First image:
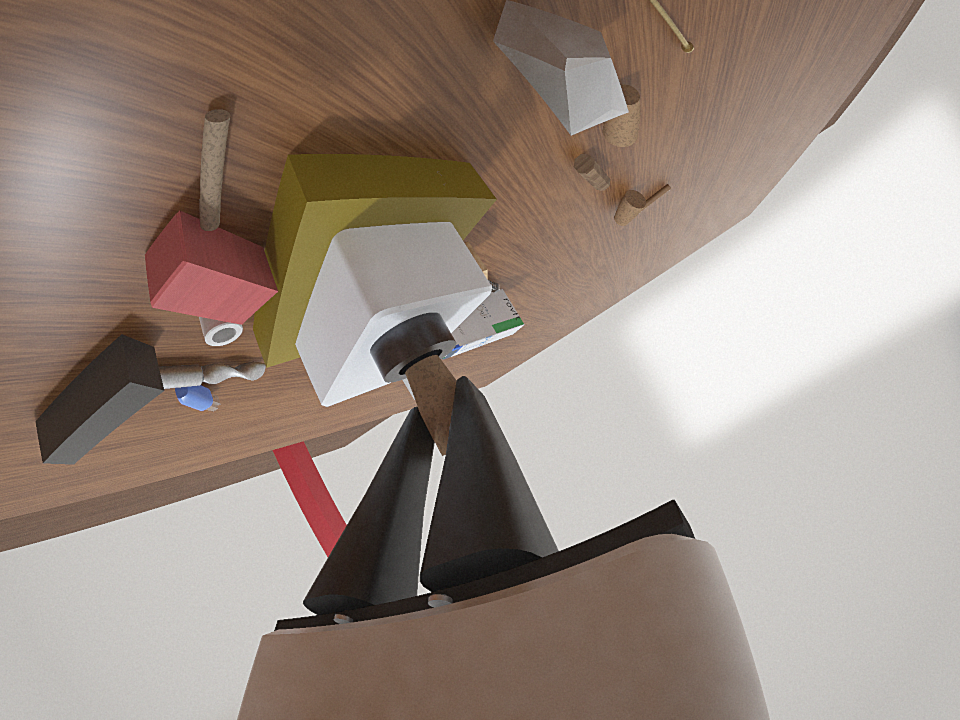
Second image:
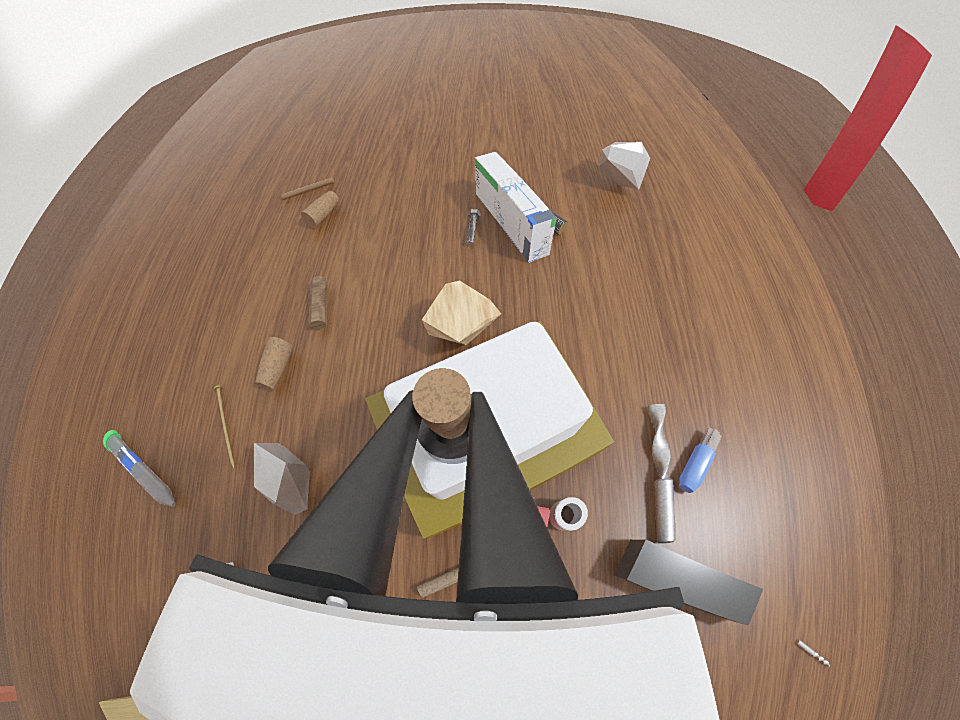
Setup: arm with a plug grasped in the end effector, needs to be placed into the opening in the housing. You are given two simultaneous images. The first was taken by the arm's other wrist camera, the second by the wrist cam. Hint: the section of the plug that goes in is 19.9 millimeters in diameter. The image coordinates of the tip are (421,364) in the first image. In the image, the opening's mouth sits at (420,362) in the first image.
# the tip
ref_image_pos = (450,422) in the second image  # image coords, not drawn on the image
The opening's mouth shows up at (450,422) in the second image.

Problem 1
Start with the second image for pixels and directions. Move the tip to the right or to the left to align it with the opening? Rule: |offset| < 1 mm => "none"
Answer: none

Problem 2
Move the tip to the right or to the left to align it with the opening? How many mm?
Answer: 0 mm
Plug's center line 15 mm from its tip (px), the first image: (439,397)
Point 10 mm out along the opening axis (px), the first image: (432,383)
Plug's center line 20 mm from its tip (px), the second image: (445,408)
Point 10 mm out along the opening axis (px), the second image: (448,416)
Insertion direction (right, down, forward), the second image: [0.02, 0.42, 0.91]
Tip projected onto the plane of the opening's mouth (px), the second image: (450,423)
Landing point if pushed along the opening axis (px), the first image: (420,362)
